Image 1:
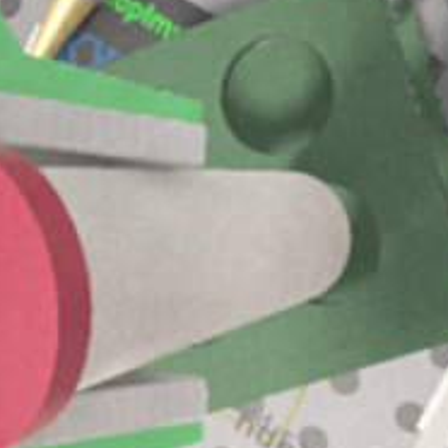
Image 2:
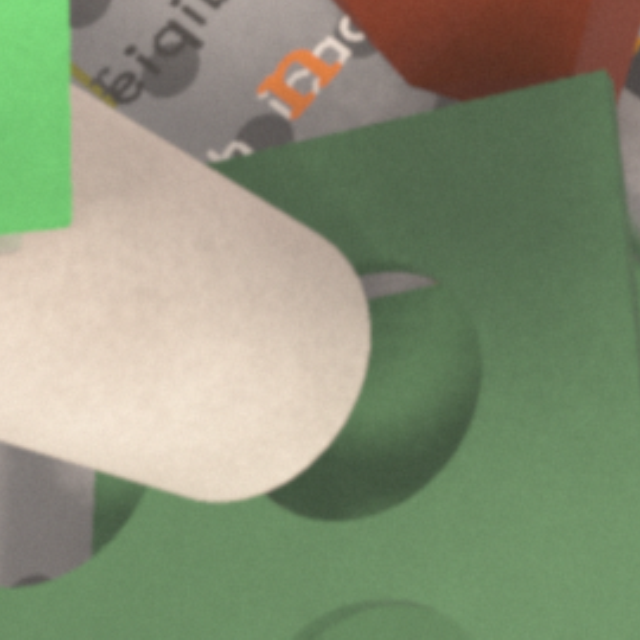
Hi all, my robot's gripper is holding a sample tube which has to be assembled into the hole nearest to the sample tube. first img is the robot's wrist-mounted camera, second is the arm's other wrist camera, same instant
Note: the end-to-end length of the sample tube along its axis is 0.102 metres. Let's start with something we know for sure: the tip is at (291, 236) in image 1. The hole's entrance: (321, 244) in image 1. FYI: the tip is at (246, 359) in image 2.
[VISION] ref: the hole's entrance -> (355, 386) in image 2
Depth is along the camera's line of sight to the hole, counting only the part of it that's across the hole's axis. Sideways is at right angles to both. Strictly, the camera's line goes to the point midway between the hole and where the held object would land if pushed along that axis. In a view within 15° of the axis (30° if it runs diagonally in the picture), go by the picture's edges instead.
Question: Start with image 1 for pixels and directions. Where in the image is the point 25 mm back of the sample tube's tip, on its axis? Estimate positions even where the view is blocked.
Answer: (241, 245)
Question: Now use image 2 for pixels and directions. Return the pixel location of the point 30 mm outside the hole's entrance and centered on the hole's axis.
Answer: (208, 286)
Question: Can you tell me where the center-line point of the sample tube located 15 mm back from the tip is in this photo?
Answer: (153, 318)
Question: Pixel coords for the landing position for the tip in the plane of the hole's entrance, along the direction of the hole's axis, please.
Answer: (319, 405)
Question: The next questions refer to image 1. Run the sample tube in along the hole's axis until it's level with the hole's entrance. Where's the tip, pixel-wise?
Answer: (311, 229)
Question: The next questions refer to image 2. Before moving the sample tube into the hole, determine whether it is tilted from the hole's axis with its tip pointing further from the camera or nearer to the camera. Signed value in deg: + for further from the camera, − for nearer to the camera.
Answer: -1
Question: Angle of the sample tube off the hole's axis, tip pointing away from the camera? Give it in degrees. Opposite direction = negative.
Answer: -1
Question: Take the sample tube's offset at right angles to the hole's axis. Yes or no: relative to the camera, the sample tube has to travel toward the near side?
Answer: Yes
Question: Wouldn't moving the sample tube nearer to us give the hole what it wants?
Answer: Yes
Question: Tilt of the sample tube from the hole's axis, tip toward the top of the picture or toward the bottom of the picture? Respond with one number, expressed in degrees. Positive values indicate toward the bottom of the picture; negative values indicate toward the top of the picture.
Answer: -5
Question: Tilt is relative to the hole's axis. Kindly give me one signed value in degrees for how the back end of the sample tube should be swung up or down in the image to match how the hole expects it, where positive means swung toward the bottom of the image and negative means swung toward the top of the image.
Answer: -5°
